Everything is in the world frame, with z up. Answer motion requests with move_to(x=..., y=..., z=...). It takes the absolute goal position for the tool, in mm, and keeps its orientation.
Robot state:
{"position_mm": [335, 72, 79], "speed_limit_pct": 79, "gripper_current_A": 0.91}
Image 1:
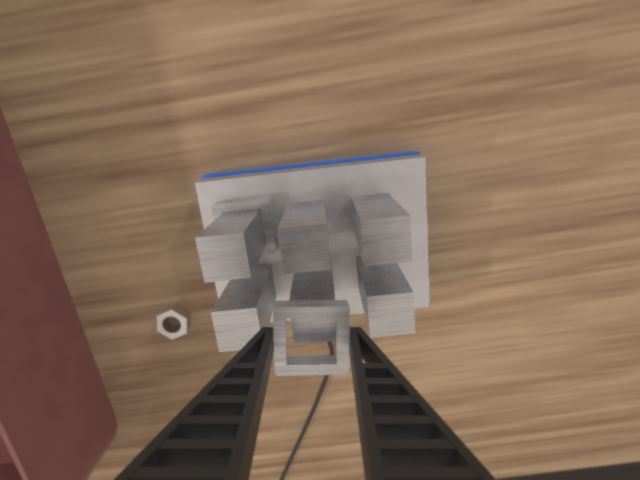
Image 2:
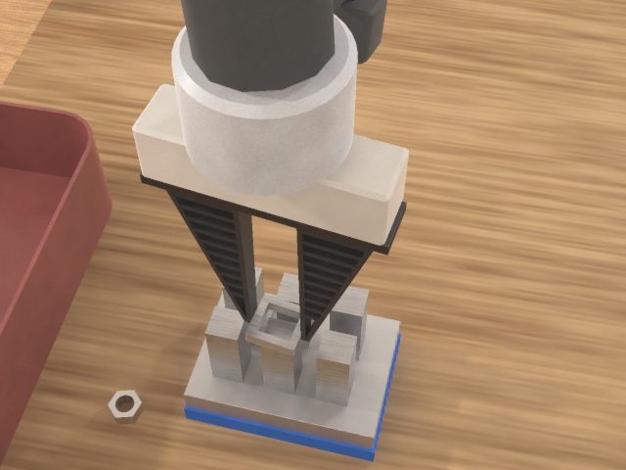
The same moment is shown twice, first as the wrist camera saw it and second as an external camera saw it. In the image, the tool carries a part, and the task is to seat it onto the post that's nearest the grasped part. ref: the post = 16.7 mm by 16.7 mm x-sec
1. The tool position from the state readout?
[335, 72, 79]
